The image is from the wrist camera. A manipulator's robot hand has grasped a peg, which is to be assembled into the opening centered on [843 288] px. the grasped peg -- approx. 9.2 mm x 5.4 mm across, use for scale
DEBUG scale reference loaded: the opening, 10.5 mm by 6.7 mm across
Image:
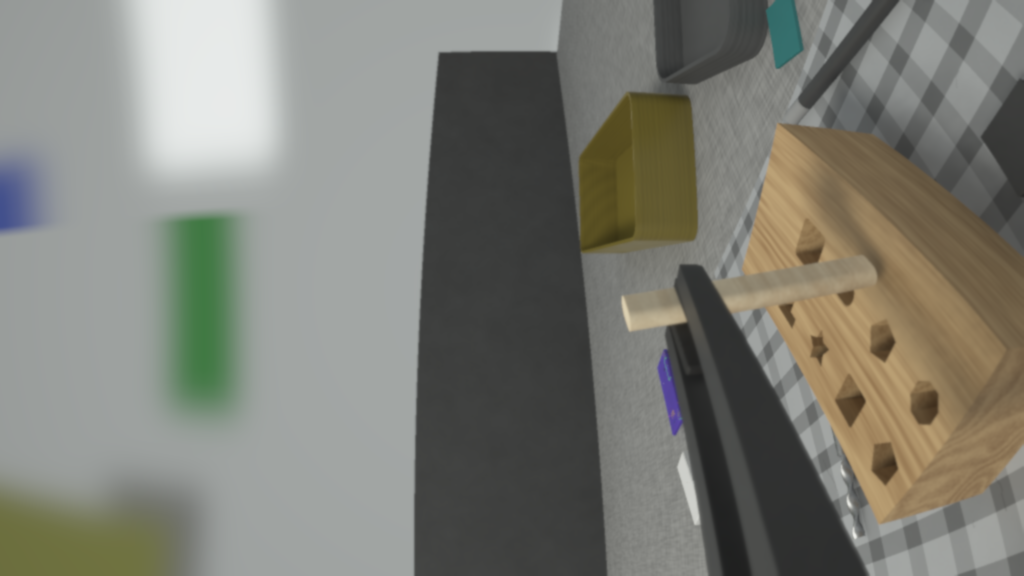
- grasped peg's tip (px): [866, 270]
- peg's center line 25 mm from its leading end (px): [779, 286]
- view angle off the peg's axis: 57 degrees
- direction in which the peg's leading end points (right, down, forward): [0.99, -0.16, -0.06]
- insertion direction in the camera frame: [1.00, -0.02, 0.04]
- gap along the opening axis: 4 mm
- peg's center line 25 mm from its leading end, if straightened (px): [782, 270]
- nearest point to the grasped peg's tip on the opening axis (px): [832, 288]

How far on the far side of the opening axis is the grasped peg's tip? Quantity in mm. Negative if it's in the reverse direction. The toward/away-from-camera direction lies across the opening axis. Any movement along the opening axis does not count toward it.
-16

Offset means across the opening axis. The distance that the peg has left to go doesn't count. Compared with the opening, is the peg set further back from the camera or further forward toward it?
Further forward

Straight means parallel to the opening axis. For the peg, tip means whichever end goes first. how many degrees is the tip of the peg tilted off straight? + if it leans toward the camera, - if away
+5°

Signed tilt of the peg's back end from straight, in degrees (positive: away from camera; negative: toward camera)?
+5°

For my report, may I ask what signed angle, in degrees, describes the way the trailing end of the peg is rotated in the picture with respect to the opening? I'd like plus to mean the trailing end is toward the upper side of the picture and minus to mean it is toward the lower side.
-8°

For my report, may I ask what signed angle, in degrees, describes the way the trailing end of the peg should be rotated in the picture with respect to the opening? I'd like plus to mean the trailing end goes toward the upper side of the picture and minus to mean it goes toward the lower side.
+8°
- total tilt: 10 degrees
